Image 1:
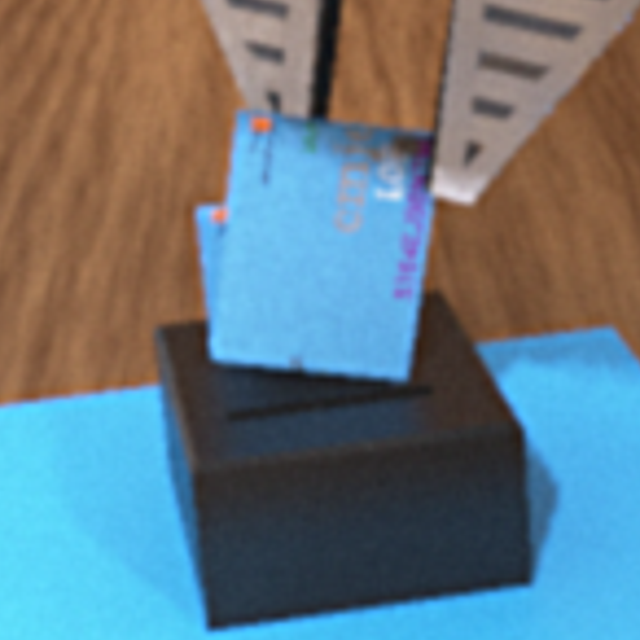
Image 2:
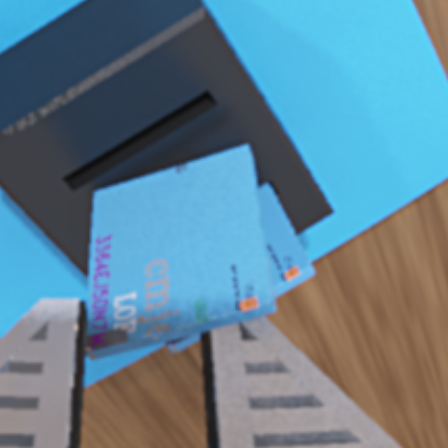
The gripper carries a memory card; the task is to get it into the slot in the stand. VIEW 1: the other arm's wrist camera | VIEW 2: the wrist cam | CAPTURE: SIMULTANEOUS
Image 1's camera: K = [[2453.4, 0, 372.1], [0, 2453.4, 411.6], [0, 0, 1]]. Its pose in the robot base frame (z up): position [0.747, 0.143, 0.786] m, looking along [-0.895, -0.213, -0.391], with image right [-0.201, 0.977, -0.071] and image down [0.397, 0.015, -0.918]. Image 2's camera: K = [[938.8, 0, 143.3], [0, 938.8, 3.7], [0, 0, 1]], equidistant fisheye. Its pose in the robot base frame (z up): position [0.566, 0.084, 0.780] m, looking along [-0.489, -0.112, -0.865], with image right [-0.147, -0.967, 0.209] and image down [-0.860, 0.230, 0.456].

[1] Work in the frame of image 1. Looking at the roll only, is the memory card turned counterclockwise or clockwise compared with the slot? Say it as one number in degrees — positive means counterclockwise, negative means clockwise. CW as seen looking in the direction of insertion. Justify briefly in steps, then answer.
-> Across its leading end, its midline runs from (212, 357) to (406, 377)
Matched to the slot, that would run from (212, 363) to (404, 370)
So it's rolled about 9° clockwise
=> -9

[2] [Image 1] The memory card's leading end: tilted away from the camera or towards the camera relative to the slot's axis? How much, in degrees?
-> away, 5°

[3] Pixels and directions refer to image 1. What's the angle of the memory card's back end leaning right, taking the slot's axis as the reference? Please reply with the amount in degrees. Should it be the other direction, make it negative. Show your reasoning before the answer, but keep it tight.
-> Leading end at (309, 367)
30 mm back along its center line: (337, 139)
If it were straight, that would be at (288, 132)
The difference has a component of 48.2 px right
At about 8.51 px/mm, that's 48.2 / 8.51 = 5.7 mm
Its back end leans asin(5.7 / 30) = 11° that way, so its leading end points left
=> 11

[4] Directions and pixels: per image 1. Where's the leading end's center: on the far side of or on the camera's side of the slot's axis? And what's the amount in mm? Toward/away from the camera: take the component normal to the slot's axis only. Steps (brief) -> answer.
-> Image 1: leading end at (309, 367), slot at (330, 403)
Image 2: leading end at (172, 173), slot at (139, 141)
Let g be the gap along the axis, d the offset away from image 1's camera, and s the offset to the right in image 1
s ≈ -2.2 mm
In image 1 it looks 4.6 mm out along the axis: 0.92 g + 0.39 d = 4.6
In image 2 it looks 6.1 mm out along the axis: 0.61 g + 0.78 d + 0.11 s = 6.1
Solving: g = 2.3 mm, d = 6.3 mm
=> far side, 6.3 mm

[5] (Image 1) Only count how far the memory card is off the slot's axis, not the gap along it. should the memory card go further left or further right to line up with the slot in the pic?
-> further right

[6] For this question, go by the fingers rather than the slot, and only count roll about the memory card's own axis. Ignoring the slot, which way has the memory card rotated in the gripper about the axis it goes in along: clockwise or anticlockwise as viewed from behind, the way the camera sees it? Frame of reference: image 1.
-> anticlockwise
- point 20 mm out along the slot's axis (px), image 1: (317, 247)
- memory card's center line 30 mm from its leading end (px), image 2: (178, 321)
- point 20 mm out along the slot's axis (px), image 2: (171, 230)
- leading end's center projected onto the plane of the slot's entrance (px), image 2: (168, 163)
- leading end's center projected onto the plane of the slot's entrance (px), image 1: (311, 385)

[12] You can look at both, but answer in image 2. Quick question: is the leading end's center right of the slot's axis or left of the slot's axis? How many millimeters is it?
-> right, 2.9 mm

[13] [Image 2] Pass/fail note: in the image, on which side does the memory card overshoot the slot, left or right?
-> Right
